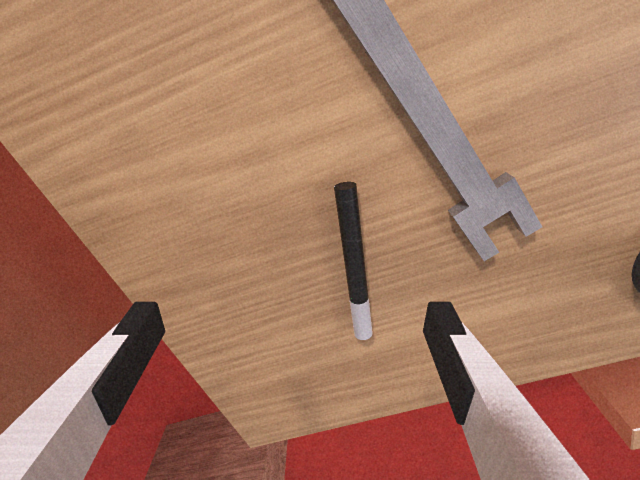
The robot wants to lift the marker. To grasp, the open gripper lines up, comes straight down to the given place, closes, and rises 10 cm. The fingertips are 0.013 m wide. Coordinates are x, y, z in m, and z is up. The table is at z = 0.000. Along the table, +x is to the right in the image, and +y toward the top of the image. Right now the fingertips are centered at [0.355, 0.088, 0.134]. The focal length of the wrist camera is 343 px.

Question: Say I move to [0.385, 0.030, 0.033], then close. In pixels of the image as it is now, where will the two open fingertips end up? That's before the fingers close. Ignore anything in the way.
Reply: [277, 285] and [417, 285]

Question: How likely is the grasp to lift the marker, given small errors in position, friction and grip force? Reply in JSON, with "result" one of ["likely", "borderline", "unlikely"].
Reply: {"result": "unlikely"}

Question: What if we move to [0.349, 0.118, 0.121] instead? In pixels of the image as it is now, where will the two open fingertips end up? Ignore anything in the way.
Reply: [142, 235] and [411, 235]

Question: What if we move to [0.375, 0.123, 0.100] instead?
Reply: [221, 202] and [461, 202]

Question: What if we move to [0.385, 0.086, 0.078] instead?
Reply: [261, 250] and [452, 250]

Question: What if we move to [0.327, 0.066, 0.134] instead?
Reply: [108, 357] and [352, 357]
